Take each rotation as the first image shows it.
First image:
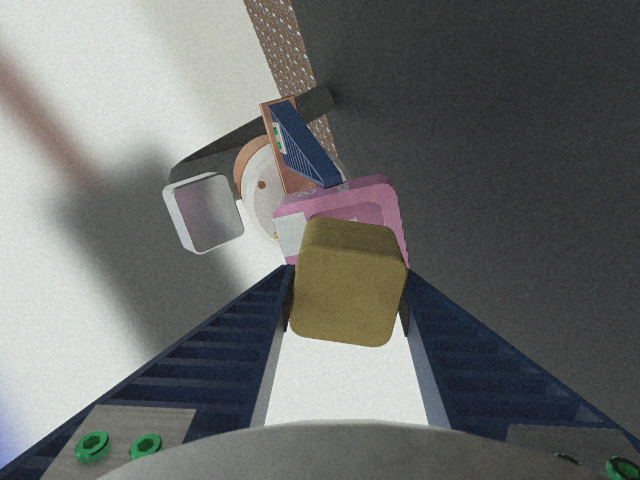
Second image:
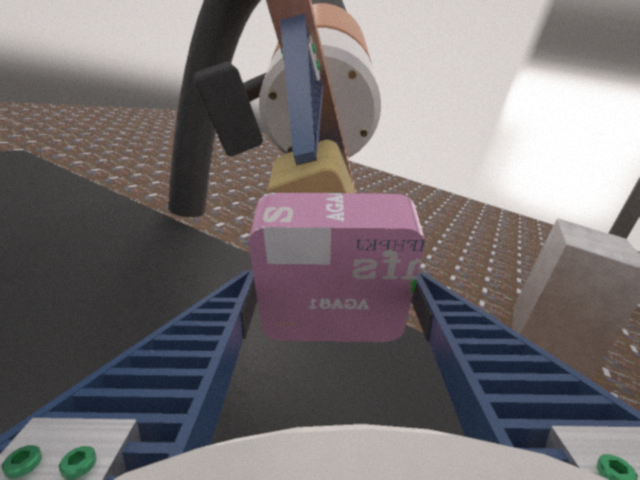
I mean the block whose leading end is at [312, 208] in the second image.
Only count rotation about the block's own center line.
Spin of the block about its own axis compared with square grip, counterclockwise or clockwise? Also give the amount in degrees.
clockwise, 7.4°

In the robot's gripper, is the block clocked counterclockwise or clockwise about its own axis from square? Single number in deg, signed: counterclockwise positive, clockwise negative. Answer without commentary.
-7.4
